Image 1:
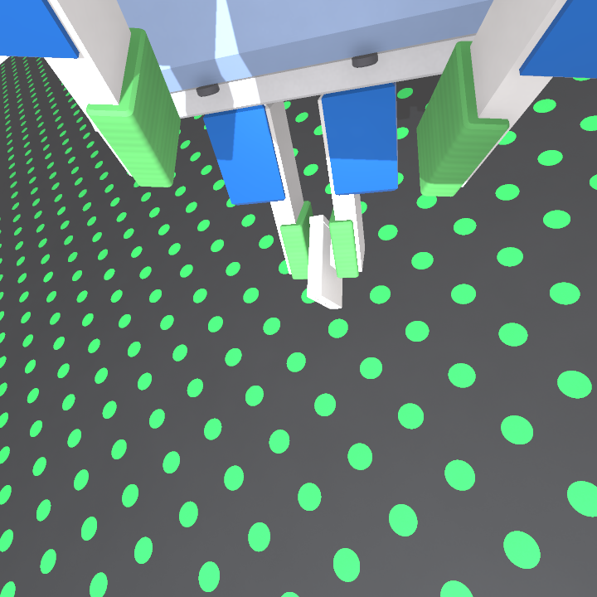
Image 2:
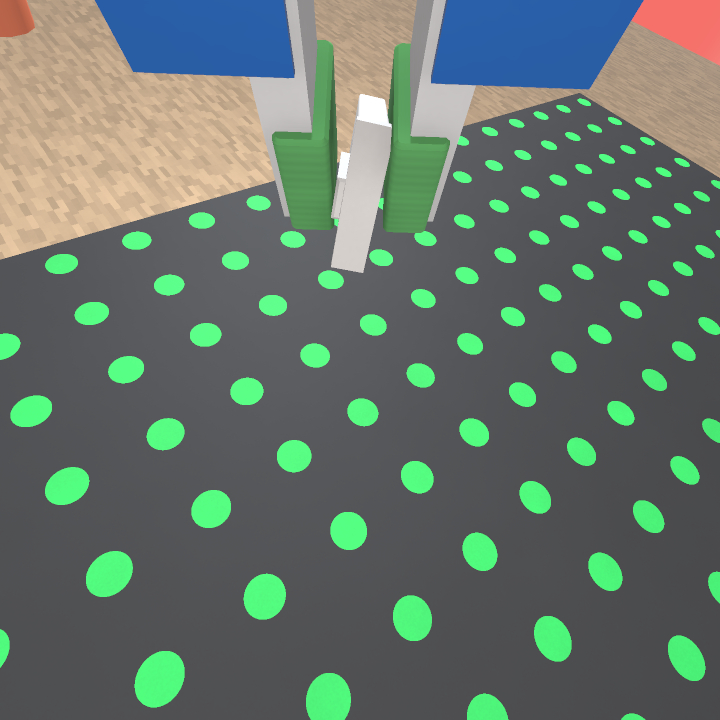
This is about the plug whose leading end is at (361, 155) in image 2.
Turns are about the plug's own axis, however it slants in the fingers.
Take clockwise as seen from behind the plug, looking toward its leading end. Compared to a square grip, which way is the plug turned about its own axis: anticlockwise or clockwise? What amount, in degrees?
9.6° clockwise
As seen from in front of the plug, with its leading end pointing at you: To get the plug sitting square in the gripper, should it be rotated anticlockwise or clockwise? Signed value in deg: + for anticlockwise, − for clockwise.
-9.6
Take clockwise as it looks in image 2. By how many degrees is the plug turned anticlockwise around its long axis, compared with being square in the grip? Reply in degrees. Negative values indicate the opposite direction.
-9.6
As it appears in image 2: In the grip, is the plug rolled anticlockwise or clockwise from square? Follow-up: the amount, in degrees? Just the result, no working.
9.6° clockwise
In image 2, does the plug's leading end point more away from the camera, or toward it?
Away
